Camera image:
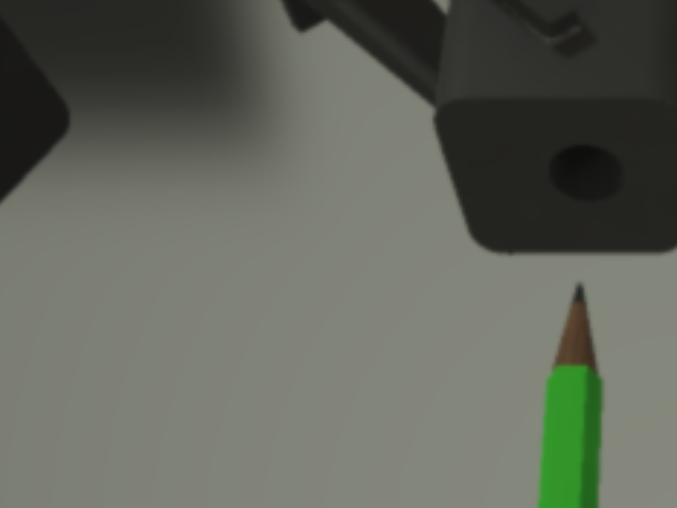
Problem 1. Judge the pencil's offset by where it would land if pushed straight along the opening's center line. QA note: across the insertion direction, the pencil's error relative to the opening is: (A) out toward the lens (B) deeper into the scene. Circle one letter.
A
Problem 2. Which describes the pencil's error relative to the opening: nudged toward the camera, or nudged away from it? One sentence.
It's nudged toward the camera.
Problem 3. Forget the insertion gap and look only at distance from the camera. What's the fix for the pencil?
Move it away from the camera.
